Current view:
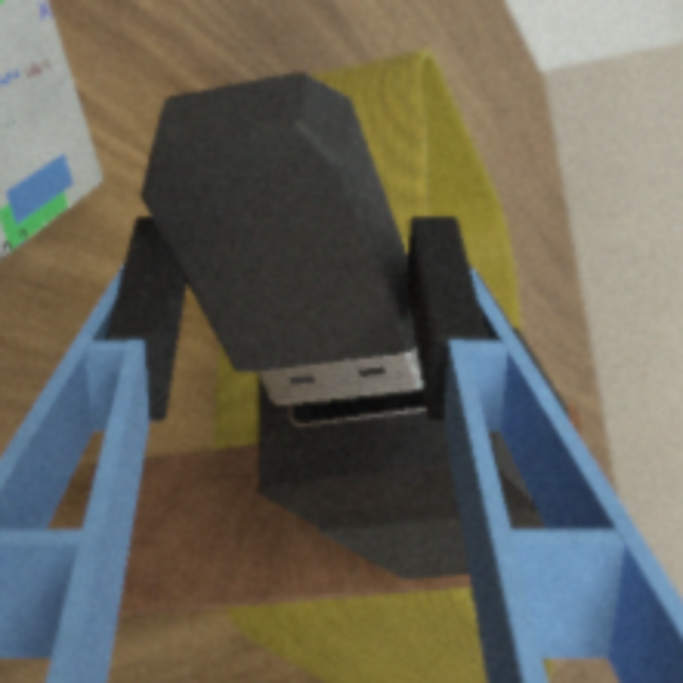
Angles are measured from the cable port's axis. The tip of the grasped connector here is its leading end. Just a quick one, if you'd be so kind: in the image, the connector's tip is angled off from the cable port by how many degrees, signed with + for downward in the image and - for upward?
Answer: +20°

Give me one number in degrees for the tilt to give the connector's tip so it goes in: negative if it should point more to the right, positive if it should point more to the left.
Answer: -2°

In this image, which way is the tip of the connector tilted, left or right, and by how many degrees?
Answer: Left, 2 degrees

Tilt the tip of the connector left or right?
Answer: Right

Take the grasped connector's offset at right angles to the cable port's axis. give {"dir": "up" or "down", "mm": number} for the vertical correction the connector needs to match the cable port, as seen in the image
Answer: {"dir": "up", "mm": 3}

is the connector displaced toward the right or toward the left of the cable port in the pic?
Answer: toward the right

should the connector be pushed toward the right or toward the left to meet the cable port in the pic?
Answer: toward the left
